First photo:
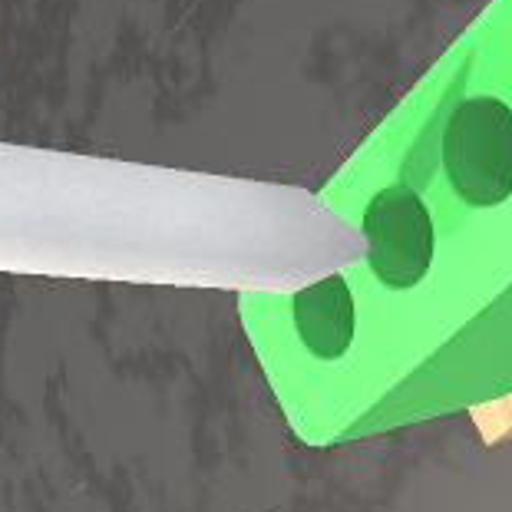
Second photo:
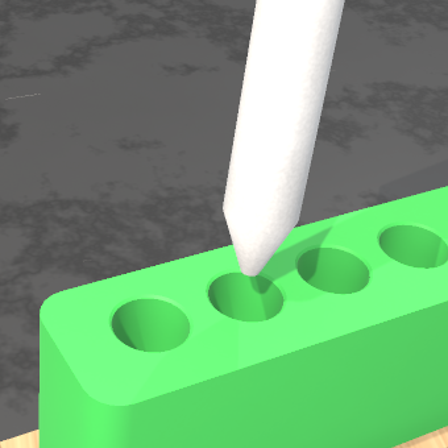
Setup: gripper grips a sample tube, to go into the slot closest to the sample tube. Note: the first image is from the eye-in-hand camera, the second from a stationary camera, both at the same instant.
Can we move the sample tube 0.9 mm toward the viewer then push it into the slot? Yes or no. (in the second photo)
No. That move goes the wrong way. Swing the sample tube's rear end 9 deg toward the viewer, pivoting on its tip. Shift the sample tube 0.9 mm away from the viewer. Then guide it straight in.
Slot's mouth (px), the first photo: (394, 237)
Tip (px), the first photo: (360, 246)
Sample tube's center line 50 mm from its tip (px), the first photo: (81, 216)
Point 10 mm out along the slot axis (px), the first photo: (347, 242)
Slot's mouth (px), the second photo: (246, 294)
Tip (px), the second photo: (249, 271)
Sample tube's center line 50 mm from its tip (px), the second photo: (292, 40)
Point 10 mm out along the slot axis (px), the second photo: (252, 258)
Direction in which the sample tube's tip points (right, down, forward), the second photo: [-0.10, 0.85, 0.52]
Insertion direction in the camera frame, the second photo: [-0.07, 0.76, 0.64]
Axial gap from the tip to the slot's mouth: 7.2 mm
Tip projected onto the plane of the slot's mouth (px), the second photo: (245, 296)
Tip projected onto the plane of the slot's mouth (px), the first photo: (393, 242)
